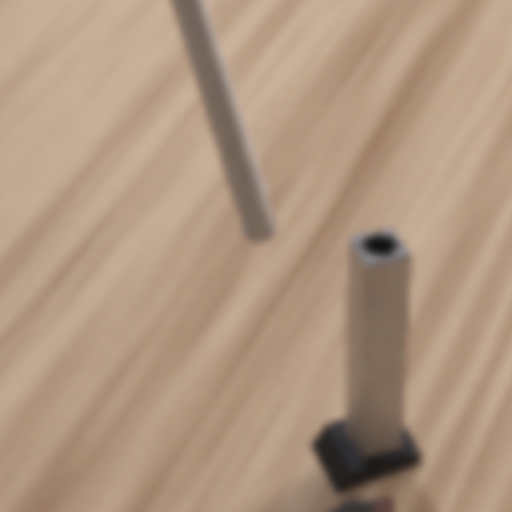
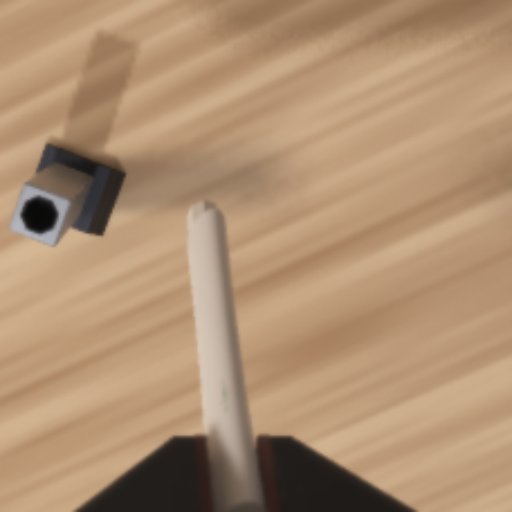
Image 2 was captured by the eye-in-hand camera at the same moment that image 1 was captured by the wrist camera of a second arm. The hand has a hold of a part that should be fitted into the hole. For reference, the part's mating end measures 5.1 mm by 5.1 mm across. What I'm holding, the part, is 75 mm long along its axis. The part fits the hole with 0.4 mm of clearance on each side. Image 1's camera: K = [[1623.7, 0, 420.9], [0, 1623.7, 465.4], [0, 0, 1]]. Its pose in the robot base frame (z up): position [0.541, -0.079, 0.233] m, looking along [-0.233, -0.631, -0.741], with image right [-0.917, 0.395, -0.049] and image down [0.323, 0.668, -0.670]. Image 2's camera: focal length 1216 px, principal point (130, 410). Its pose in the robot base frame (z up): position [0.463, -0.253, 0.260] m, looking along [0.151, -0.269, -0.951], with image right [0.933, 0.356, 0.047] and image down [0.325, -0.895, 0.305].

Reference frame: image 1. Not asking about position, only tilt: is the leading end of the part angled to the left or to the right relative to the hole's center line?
Right
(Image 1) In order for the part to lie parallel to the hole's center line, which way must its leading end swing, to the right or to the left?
Left
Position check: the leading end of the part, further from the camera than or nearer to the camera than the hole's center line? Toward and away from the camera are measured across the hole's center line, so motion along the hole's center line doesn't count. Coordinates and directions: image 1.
Nearer
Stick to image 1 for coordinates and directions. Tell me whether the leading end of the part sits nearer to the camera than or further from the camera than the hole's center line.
Nearer
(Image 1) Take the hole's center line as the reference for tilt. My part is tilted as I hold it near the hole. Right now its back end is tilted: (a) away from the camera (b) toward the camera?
a
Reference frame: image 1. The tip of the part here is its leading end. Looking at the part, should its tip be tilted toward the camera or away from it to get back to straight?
away
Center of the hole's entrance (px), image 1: (379, 245)
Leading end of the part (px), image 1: (262, 237)
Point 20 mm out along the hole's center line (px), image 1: (383, 148)
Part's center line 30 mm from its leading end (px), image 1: (204, 54)
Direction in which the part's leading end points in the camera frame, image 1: [0.23, 0.82, 0.52]
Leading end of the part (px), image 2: (204, 213)
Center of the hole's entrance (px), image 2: (39, 215)
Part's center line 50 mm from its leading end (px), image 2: (224, 398)
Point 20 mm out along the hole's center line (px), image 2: (24, 229)
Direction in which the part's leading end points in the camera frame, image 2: [0.00, -0.59, 0.81]
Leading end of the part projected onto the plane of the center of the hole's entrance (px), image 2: (203, 201)
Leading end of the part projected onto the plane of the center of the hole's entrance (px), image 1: (265, 321)
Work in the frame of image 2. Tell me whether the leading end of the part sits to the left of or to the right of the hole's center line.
Right
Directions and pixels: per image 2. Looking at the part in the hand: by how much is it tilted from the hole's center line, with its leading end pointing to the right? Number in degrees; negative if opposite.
-3
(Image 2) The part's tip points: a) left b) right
a
